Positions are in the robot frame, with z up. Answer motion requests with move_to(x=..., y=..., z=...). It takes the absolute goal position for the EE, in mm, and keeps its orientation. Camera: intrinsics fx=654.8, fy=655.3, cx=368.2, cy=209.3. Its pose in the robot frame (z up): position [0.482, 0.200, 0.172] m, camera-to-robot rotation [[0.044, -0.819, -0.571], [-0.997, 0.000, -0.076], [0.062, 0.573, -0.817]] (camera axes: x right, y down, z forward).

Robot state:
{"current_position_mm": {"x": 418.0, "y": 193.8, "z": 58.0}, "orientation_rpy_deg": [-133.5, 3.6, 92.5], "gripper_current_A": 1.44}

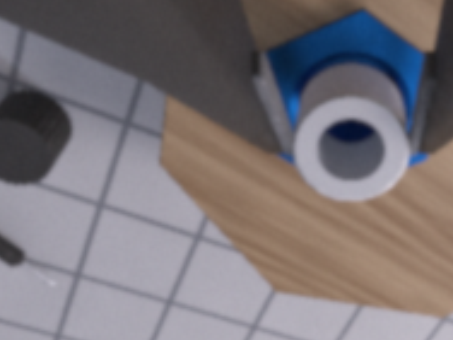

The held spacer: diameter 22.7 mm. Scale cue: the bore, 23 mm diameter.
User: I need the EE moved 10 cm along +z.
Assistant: move_to(x=418.0, y=193.8, z=158.0)
